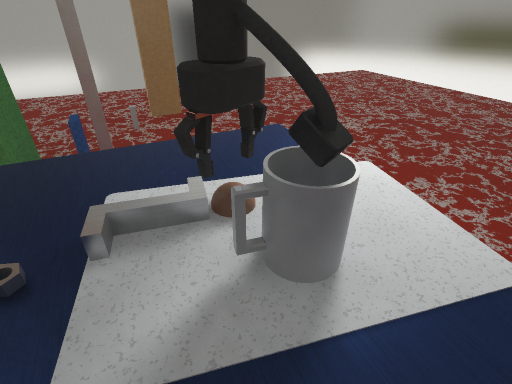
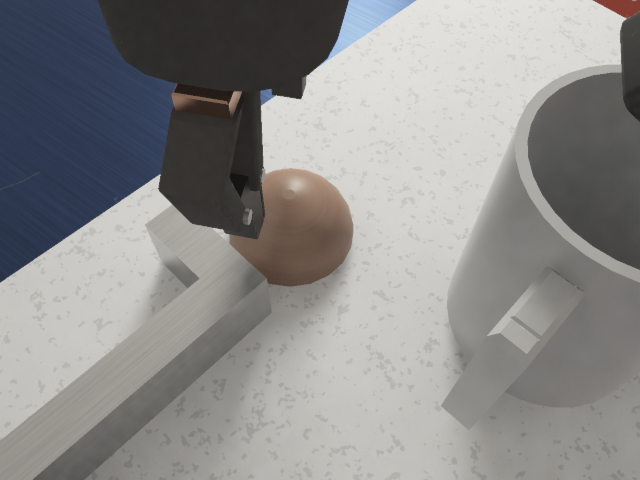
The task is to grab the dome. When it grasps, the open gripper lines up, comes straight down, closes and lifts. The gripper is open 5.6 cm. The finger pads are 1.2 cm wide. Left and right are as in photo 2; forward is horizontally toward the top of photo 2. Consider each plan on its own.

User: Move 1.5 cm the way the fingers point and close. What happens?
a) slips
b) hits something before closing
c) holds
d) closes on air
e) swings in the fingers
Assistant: d

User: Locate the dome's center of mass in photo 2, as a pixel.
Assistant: (290, 217)

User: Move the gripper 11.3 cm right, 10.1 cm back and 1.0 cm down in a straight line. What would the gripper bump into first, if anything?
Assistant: The mug

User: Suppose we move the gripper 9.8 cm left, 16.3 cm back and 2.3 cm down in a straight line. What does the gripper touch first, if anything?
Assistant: The mug
